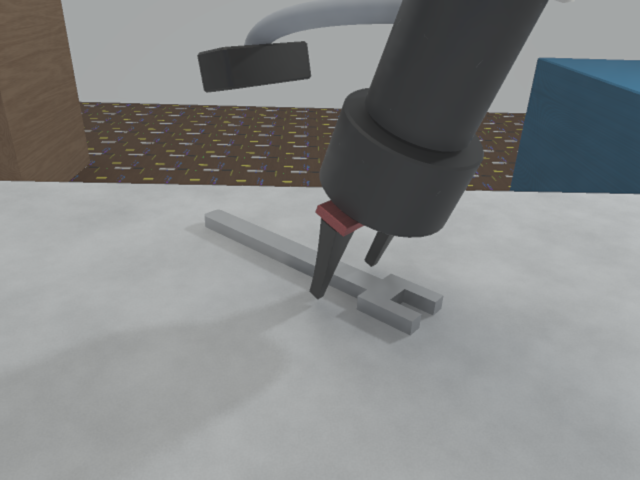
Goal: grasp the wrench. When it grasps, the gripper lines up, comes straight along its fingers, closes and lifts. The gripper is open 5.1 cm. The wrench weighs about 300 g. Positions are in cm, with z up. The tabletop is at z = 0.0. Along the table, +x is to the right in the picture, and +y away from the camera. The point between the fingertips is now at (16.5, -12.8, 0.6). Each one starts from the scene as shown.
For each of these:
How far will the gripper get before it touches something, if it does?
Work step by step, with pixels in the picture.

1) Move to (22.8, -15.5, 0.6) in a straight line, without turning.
Path of the gripper's tip: (344, 277) to (447, 302)
Height above the table: 0.6 cm to 0.6 cm
After 2.9 cm, a finger hits the wrench at (359, 299).
Answer: About 2.9 cm

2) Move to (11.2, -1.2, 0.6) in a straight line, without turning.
Path of the gripper's tip: (344, 277) to (277, 206)
Height above the table: 0.6 cm to 0.6 cm
After 4.5 cm, a finger hits the wrench at (289, 256).
Answer: About 4.5 cm
